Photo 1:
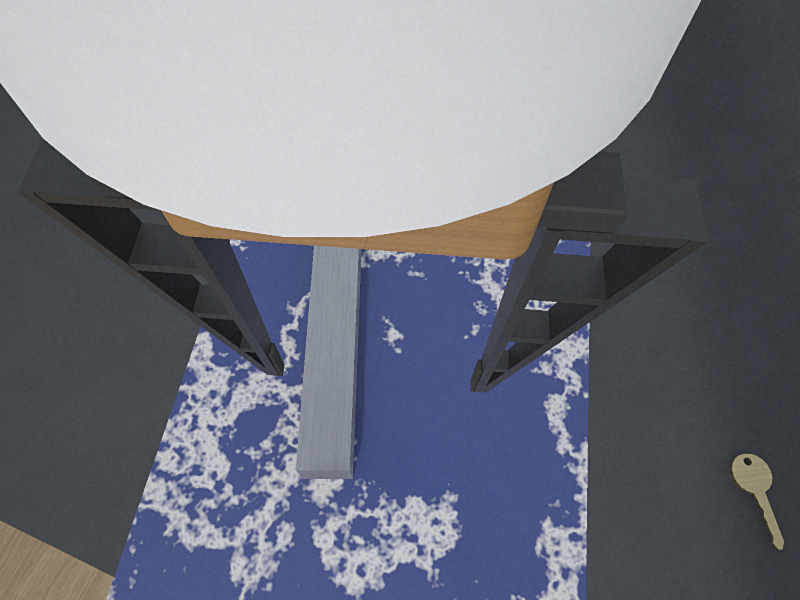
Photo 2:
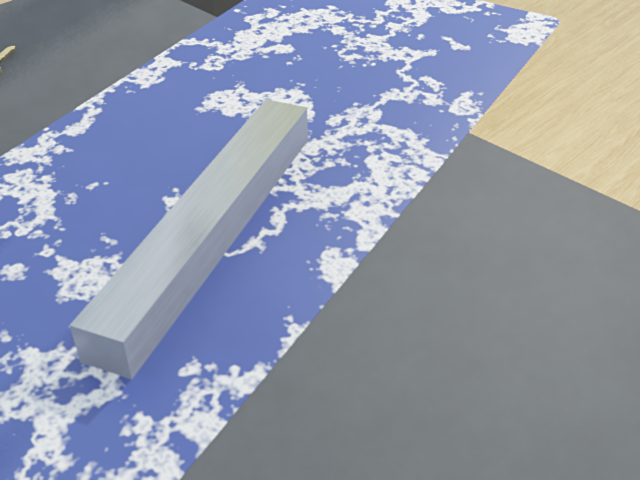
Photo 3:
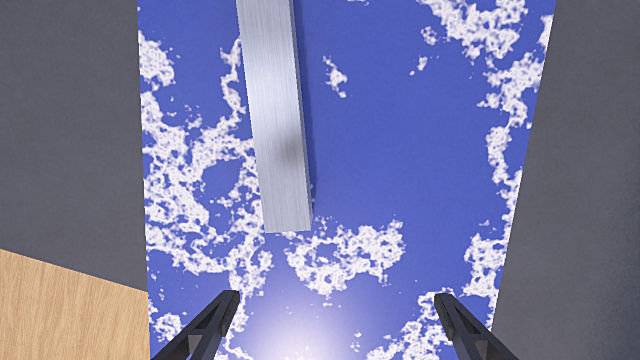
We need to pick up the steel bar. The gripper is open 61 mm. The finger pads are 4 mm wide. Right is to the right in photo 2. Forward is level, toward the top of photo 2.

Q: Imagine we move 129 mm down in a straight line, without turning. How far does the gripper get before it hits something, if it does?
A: About 93 mm
